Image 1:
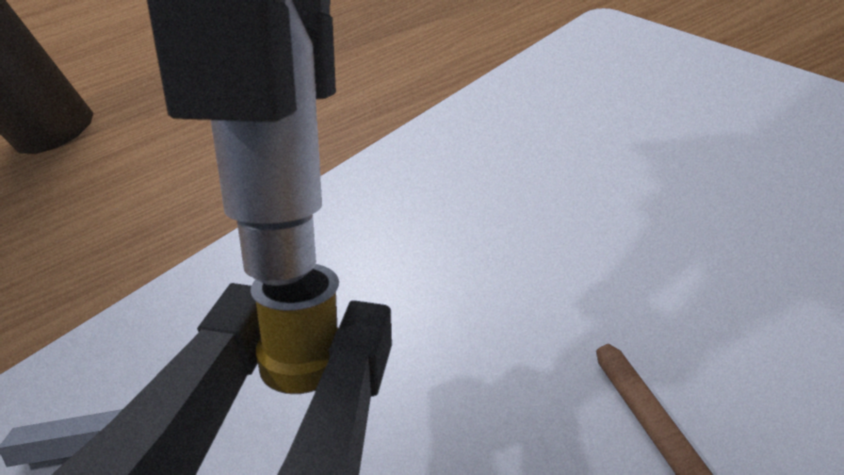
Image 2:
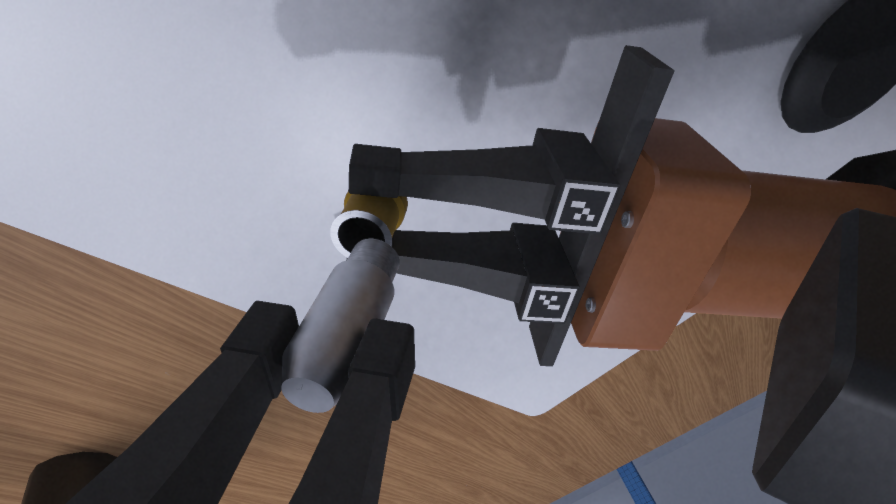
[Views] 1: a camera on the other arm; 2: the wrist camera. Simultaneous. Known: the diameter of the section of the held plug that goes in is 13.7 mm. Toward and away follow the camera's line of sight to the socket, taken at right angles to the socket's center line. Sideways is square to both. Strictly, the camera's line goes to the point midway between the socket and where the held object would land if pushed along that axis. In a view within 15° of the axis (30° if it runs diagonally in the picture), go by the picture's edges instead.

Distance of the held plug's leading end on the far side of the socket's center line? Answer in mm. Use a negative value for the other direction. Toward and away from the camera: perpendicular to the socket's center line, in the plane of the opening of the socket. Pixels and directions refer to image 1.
-6
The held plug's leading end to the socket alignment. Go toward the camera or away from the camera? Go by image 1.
Away
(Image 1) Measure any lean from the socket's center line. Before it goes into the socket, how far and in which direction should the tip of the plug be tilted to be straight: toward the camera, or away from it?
5° away from the camera
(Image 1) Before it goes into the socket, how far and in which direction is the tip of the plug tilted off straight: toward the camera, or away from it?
5° toward the camera
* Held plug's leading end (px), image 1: (281, 273)
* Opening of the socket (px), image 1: (296, 284)
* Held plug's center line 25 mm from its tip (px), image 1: (268, 147)
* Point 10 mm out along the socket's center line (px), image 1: (292, 244)
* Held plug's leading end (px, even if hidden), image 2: (378, 254)
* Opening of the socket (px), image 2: (361, 237)
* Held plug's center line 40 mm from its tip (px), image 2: (324, 361)
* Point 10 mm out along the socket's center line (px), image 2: (352, 257)
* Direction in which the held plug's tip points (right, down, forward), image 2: [0.19, -0.59, 0.78]
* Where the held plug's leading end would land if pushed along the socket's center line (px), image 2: (383, 240)
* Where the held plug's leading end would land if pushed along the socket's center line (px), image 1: (284, 302)
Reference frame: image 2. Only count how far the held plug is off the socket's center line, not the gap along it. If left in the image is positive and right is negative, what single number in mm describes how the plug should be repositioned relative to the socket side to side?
+6 mm
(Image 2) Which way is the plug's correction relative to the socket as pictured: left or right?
Left
